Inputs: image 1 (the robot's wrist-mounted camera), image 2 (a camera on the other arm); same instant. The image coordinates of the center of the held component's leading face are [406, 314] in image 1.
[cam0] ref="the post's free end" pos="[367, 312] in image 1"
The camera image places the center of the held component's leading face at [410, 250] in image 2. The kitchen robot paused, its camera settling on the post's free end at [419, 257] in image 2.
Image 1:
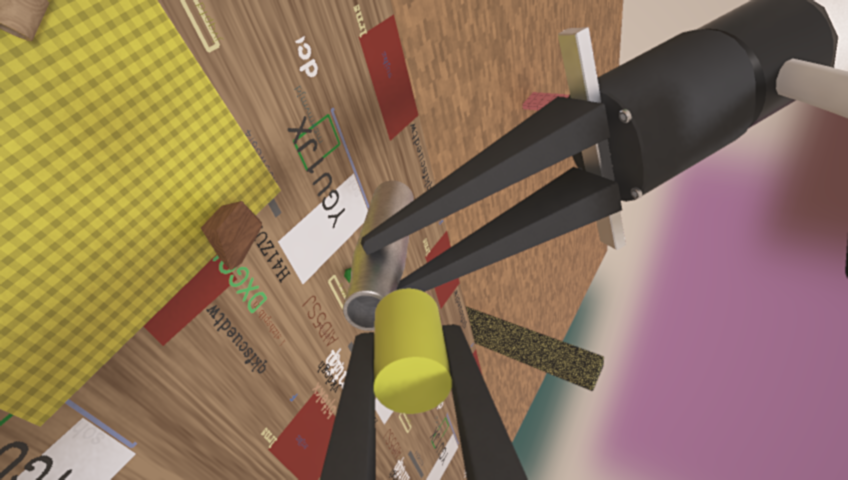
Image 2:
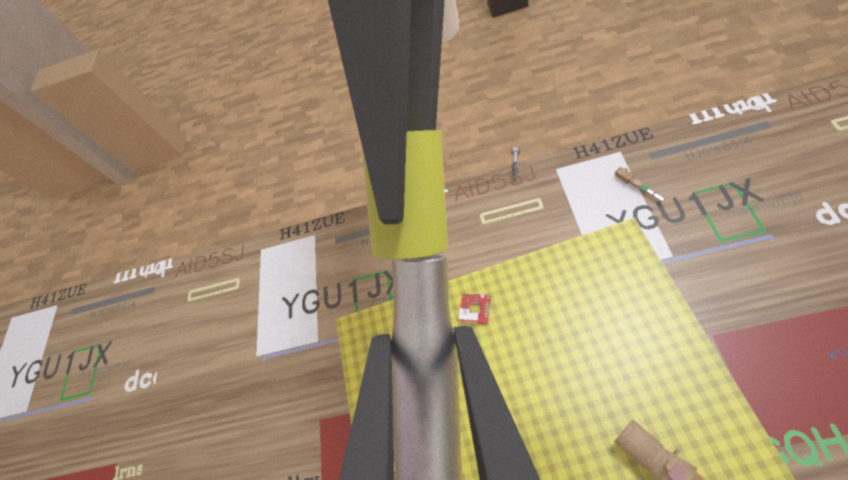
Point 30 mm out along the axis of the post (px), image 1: [352, 378]
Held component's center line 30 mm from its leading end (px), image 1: [412, 382]
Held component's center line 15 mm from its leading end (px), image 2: [405, 196]
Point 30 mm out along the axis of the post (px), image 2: [415, 158]
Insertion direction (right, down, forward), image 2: [0.04, 1.00, 0.08]
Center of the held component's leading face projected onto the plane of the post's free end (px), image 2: [410, 263]
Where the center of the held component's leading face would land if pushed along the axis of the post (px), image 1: [407, 307]
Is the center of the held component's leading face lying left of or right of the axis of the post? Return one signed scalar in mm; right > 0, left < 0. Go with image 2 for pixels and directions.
-2.7
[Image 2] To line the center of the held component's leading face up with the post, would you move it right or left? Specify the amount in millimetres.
Right, 2.7 mm
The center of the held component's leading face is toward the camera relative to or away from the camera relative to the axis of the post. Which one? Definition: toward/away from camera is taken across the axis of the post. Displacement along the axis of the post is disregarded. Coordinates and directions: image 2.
Toward
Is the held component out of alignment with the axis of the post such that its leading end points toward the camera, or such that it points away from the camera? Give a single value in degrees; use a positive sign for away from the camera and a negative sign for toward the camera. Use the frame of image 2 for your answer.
7
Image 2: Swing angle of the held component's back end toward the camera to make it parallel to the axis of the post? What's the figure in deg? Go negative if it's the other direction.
-7
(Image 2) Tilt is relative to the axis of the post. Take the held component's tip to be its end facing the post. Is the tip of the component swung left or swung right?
It's swung right.
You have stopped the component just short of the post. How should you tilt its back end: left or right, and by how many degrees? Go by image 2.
Right, 2°
